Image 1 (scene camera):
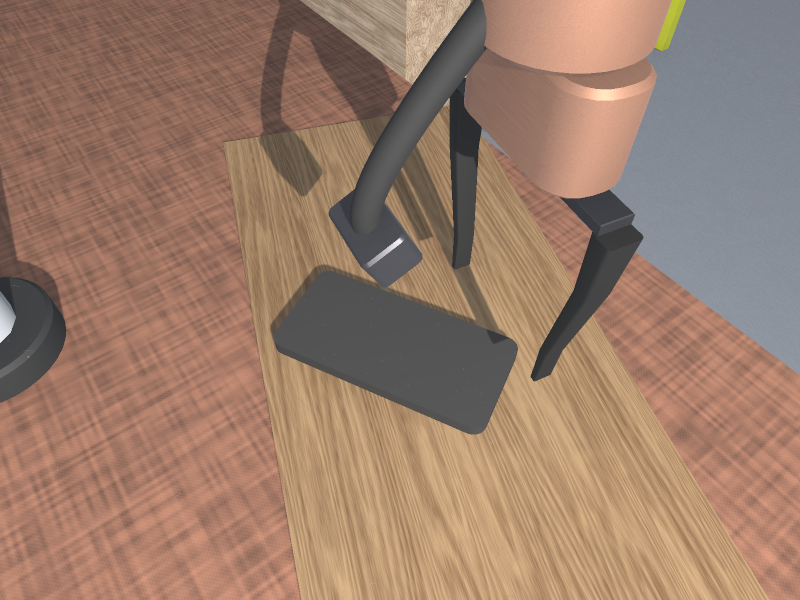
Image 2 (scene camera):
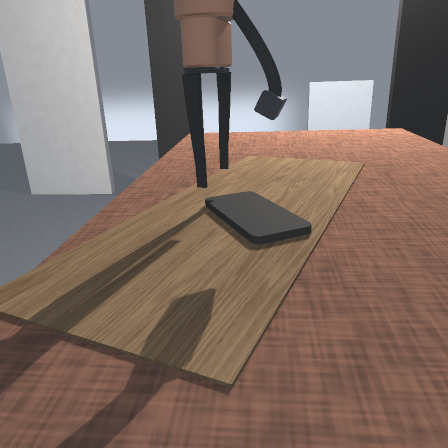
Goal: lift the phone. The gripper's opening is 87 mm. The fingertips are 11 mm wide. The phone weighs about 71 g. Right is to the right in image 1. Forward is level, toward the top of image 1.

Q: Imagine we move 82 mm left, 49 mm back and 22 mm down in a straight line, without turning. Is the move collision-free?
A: Yes
